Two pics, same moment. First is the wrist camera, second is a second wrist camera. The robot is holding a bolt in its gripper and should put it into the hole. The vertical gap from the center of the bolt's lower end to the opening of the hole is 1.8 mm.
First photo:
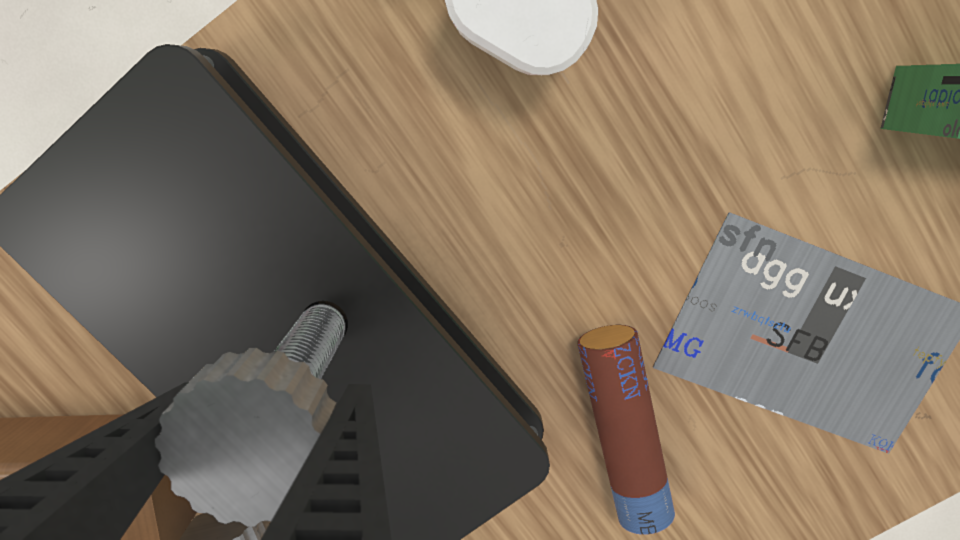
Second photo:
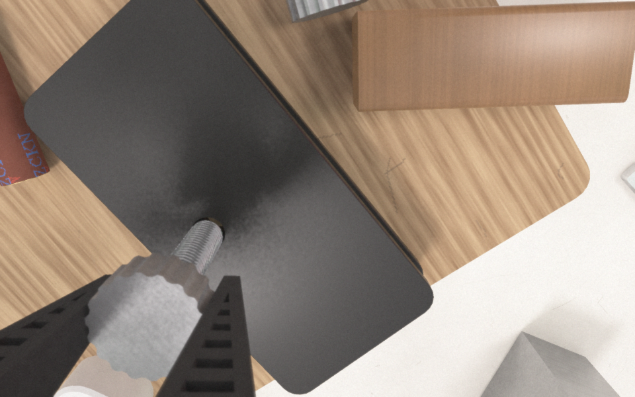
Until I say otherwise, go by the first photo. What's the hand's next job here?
It's lined up and straight, so guide it straight in.
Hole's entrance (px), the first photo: (324, 323)
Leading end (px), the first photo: (323, 325)
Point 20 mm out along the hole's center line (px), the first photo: (304, 353)
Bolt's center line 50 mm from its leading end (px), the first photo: (261, 420)
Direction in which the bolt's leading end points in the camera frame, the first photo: [0.00, -0.27, 0.96]
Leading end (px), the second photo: (206, 235)
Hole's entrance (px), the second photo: (208, 233)
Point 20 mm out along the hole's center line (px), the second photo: (194, 255)
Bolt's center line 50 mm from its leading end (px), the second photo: (161, 304)
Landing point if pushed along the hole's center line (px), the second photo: (207, 233)
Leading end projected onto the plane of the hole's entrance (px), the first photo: (324, 322)
